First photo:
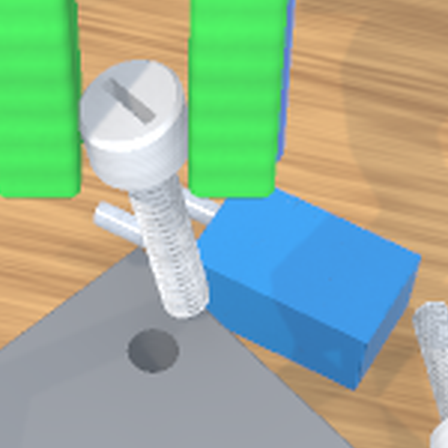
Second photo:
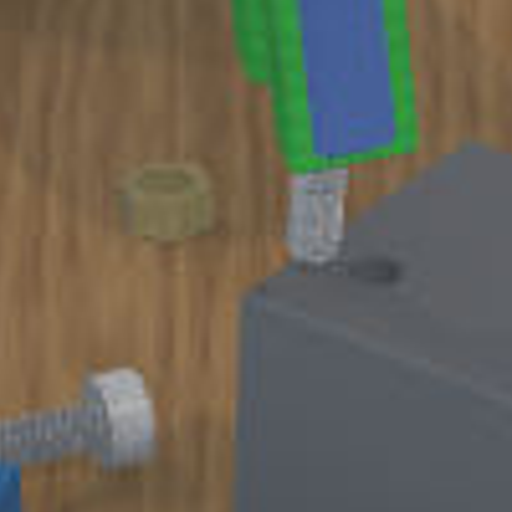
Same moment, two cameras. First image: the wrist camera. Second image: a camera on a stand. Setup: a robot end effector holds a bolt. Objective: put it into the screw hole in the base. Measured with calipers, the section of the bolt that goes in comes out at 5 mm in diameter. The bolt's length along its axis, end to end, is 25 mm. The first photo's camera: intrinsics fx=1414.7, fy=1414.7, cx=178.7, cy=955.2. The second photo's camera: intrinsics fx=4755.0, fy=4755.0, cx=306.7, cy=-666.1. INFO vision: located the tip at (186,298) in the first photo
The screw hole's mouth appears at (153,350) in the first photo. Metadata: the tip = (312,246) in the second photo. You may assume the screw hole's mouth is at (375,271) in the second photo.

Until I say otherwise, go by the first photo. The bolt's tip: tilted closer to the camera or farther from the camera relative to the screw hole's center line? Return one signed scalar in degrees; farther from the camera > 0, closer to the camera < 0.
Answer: 0
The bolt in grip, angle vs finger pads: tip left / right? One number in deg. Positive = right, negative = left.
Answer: 12
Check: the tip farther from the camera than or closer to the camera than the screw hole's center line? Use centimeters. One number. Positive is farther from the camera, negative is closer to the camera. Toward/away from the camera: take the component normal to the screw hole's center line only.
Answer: 0.5
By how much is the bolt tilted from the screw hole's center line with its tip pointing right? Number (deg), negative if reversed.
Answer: 12
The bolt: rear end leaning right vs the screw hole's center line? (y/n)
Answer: No
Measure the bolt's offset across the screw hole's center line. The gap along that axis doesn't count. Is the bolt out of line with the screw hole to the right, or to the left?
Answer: right
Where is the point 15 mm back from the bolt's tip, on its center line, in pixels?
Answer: (153,185)
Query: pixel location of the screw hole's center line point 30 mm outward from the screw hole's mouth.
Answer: (146,101)
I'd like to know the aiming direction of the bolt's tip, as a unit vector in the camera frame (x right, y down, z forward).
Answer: [0.21, 0.25, 0.94]
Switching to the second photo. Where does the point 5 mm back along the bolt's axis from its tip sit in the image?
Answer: (316,206)
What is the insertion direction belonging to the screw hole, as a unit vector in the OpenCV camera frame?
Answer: [-0.03, 0.95, 0.33]
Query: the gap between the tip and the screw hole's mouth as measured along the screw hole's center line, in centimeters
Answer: 0.1
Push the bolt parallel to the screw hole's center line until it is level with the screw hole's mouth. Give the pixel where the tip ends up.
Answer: (311,257)
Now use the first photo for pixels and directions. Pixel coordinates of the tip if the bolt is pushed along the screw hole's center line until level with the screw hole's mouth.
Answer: (186,306)
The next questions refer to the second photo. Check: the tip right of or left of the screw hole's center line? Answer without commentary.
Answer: Left
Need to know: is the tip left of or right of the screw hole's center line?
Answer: Left
